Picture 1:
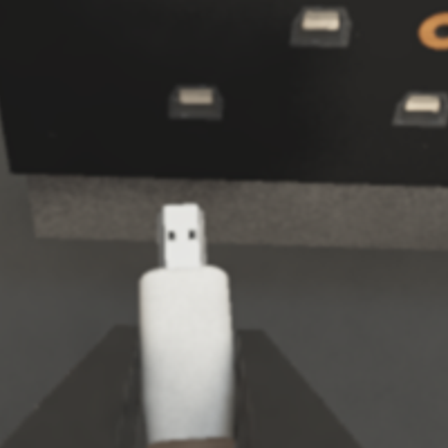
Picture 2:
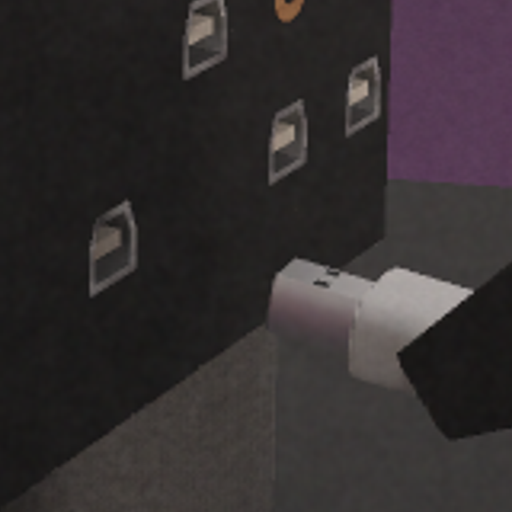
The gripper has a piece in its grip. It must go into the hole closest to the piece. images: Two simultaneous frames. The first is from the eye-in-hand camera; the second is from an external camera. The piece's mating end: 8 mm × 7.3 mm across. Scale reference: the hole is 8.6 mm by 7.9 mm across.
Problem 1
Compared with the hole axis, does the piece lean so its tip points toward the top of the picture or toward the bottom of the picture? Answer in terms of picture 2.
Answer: up
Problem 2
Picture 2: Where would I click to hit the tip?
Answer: (281, 292)
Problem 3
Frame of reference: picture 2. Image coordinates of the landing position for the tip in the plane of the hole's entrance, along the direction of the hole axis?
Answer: (103, 249)
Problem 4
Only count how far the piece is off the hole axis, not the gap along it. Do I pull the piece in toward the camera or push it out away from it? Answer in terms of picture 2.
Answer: Push it out away from the camera, 2.1 mm.
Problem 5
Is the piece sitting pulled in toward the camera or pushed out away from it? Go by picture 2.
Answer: Pulled in toward the camera, 2.1 mm.
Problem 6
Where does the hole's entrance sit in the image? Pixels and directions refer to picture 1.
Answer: (195, 102)
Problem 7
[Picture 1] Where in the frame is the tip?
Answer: (180, 214)
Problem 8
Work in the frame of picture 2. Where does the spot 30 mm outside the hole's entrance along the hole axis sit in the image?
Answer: (319, 295)
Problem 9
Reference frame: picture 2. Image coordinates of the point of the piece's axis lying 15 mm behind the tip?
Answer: (393, 327)
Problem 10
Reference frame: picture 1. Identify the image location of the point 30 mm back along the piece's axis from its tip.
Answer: (188, 398)
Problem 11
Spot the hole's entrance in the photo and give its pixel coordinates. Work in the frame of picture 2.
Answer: (112, 246)
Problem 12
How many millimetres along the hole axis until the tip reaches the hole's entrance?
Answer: 25.9 mm
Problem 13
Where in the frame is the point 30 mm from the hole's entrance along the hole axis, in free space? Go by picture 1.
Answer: (191, 236)
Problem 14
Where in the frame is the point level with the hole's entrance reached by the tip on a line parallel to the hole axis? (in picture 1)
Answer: (185, 101)
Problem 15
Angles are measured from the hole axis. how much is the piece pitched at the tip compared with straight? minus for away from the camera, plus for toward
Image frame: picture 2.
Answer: +7°
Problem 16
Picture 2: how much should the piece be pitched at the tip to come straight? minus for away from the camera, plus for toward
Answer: -7°
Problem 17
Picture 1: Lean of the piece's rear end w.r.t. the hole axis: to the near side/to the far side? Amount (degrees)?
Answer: far side, 7 degrees
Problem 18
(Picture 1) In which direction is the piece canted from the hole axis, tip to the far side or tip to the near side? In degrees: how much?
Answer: near side, 7 degrees
